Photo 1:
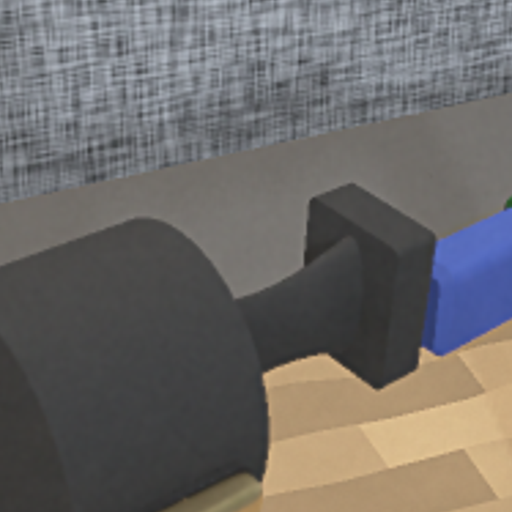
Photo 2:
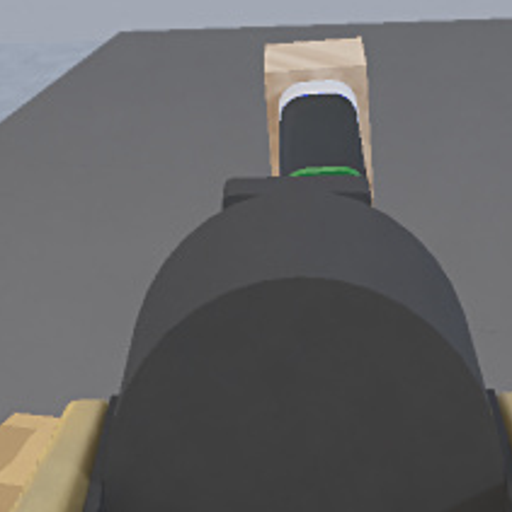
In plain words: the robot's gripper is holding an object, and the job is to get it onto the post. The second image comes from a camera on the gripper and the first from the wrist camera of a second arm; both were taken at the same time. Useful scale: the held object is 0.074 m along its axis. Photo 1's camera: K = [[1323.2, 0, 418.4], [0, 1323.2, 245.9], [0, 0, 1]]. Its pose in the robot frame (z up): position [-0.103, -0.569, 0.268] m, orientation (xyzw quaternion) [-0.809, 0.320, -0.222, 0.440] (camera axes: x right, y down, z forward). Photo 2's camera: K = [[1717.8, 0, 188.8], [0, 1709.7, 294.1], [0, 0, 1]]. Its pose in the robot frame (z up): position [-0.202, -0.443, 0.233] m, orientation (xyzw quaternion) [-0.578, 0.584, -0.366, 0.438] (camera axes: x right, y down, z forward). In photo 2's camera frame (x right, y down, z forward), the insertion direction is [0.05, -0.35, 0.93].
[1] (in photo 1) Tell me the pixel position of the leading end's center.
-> (384, 277)

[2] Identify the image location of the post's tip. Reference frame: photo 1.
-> (420, 308)

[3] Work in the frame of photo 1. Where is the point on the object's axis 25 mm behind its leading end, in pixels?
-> (270, 328)

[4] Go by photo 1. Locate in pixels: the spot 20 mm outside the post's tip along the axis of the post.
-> (335, 351)

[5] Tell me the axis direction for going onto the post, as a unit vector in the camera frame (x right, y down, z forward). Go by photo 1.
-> [0.70, -0.32, 0.64]

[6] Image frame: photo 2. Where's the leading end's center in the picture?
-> (298, 267)

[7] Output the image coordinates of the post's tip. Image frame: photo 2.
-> (331, 292)

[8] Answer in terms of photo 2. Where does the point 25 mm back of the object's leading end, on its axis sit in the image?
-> (299, 328)

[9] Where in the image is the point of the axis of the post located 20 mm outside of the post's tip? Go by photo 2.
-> (334, 342)

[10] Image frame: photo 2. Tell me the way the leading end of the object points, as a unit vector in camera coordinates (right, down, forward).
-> [0.05, -0.34, 0.94]

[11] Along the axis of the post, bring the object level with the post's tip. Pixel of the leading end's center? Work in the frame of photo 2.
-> (298, 256)

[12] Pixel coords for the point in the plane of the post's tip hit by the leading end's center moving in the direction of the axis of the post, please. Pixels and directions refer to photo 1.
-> (404, 267)

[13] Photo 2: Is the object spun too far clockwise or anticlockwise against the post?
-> clockwise

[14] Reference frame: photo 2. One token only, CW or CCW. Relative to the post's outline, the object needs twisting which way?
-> CCW

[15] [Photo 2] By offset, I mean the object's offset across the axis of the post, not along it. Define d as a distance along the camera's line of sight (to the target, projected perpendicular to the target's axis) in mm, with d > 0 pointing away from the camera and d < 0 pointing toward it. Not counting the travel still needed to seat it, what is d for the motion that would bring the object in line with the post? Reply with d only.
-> 6.1

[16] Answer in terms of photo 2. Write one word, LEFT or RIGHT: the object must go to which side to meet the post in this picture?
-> RIGHT

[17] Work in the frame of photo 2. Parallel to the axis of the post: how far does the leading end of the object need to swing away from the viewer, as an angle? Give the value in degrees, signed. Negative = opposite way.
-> -1

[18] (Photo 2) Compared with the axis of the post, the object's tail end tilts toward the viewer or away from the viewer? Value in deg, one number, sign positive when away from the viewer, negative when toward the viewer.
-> -1
